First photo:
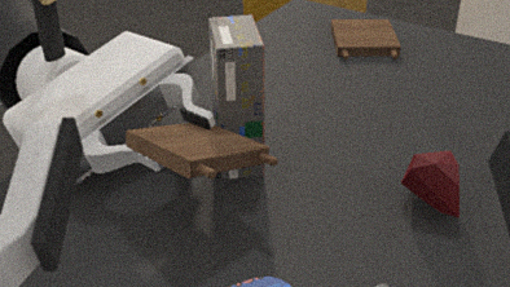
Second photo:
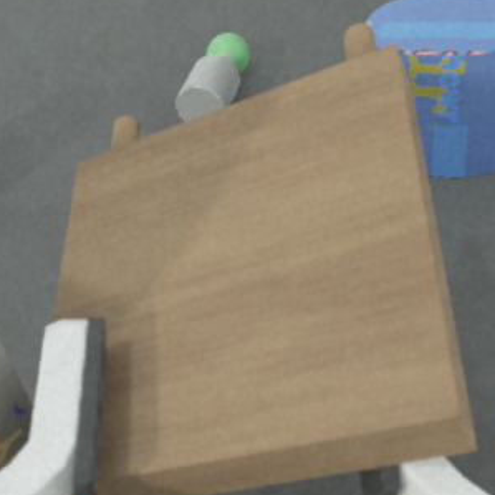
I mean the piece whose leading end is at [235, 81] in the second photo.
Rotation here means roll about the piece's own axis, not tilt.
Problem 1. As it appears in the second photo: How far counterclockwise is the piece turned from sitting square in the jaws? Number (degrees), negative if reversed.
29.9
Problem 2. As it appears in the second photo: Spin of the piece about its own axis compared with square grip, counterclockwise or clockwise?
Counterclockwise
